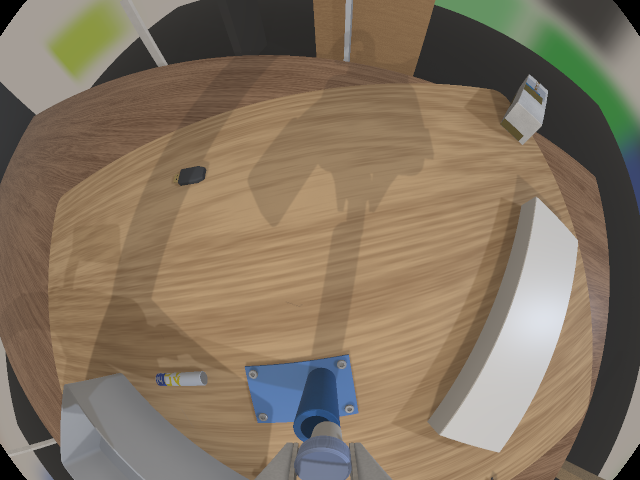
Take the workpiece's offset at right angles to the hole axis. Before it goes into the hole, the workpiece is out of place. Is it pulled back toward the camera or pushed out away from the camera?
Pushed out

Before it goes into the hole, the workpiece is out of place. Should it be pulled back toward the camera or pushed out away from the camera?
Pulled back

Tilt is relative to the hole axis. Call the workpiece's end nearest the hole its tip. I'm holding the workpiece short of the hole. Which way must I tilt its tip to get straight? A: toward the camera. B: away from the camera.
A

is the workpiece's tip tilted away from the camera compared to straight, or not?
yes

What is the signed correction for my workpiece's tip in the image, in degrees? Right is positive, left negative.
-3°

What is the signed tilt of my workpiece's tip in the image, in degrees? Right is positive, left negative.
3°

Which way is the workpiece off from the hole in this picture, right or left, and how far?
Right, 4 mm

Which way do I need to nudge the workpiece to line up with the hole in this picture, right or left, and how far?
Left, 4 mm
